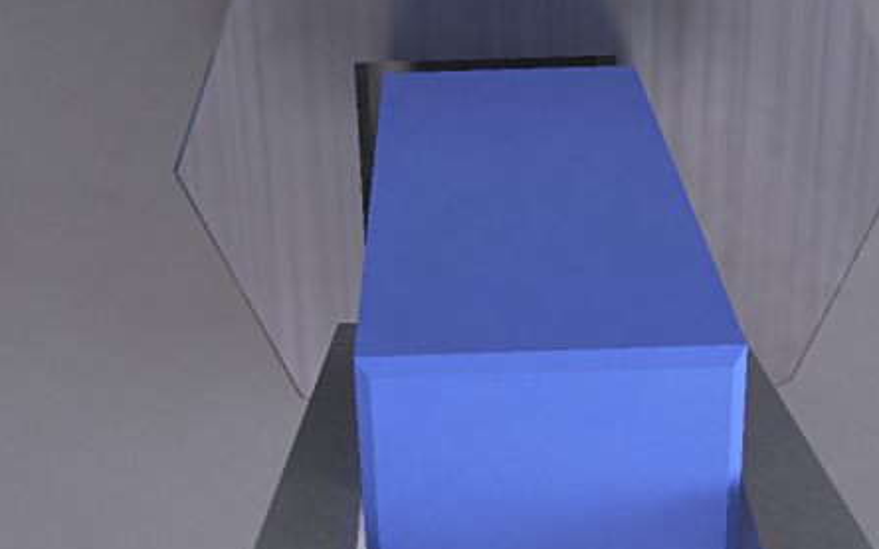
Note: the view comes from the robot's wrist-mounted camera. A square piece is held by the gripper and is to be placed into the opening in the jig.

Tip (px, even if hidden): (510, 182)
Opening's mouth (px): (488, 181)
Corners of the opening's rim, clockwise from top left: (354, 62), (616, 54), (614, 291), (367, 299)
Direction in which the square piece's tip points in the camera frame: [-0.02, -0.39, 0.92]
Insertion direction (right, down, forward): [-0.02, -0.39, 0.92]
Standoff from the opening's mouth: 1 mm
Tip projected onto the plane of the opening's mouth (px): (510, 179)
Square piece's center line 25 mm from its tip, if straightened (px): (521, 269)
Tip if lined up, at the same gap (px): (488, 184)

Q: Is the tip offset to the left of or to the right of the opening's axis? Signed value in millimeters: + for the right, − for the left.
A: 3

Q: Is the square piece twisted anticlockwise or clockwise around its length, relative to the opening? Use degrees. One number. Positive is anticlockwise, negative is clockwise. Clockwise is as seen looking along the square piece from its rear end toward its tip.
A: 0

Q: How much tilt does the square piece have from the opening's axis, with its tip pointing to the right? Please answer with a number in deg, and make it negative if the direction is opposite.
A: 0
